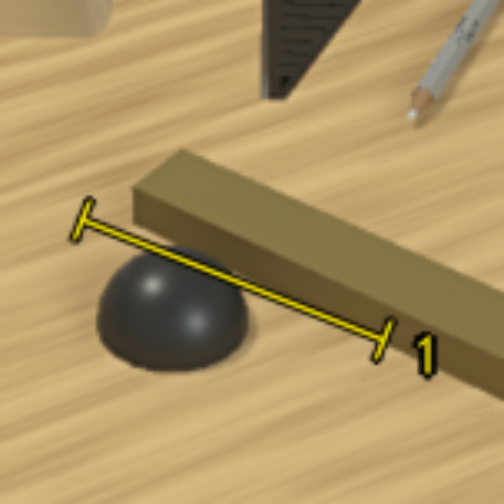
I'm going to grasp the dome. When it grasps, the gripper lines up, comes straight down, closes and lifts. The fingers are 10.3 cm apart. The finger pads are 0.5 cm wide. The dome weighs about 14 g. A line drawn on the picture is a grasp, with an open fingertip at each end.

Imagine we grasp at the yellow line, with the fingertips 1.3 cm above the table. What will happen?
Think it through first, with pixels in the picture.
Open fingertips: (82, 219) and (383, 340)
Way in: clear.
The fingers overlap it by 0.7 cm from their tips.
They meet a corner or a slope.
That's too steep for friction to hold.
Answer: It slips out as the fingers close.
